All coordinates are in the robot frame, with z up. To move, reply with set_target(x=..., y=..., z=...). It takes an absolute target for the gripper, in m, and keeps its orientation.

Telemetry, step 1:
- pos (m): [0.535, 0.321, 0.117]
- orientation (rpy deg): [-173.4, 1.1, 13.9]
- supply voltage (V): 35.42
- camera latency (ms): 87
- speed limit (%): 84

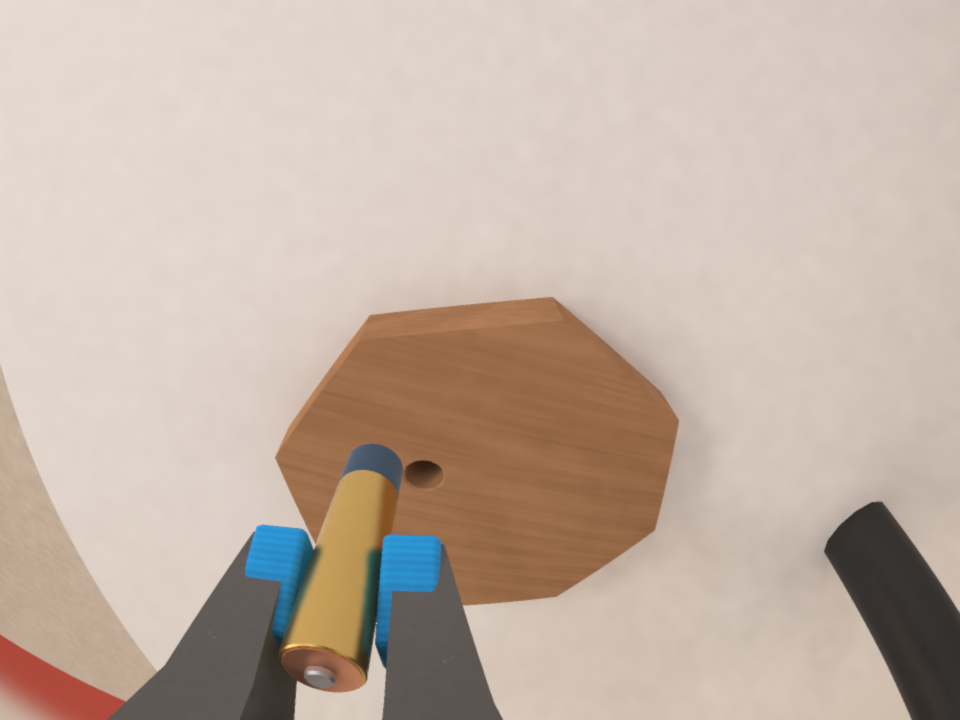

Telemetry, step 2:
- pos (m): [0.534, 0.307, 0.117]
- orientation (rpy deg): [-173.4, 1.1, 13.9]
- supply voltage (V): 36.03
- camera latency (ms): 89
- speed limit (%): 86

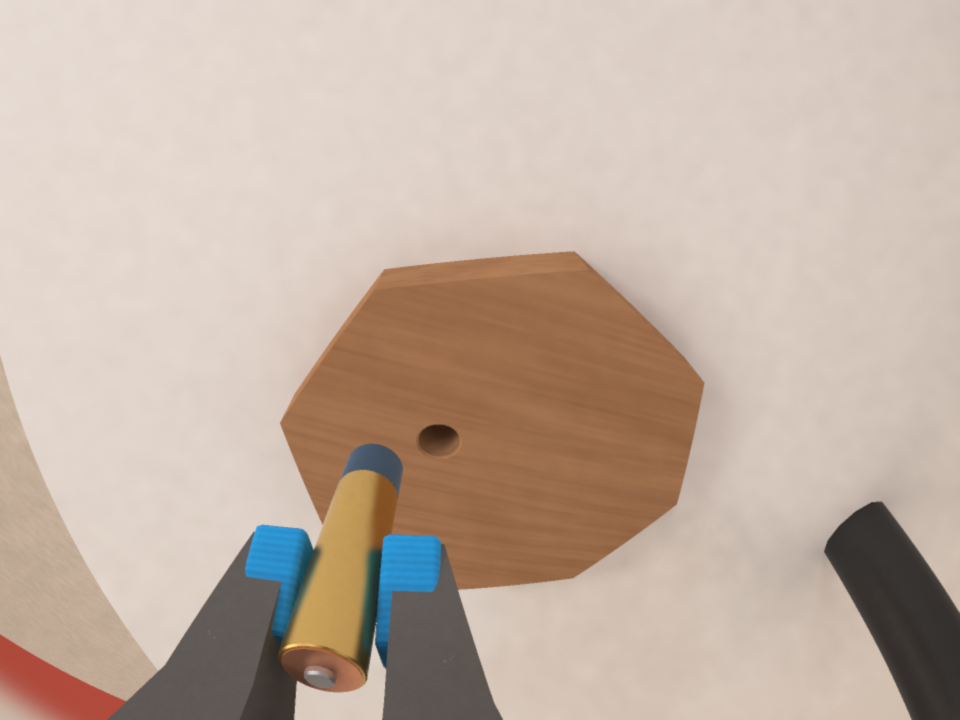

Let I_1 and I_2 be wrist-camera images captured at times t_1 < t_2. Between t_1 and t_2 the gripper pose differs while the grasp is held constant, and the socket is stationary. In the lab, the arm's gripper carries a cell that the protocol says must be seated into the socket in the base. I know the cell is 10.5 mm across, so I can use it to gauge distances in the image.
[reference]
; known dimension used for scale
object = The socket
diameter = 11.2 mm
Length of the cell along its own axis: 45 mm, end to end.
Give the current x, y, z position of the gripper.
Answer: [0.534, 0.307, 0.117]

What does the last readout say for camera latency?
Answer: 89 ms
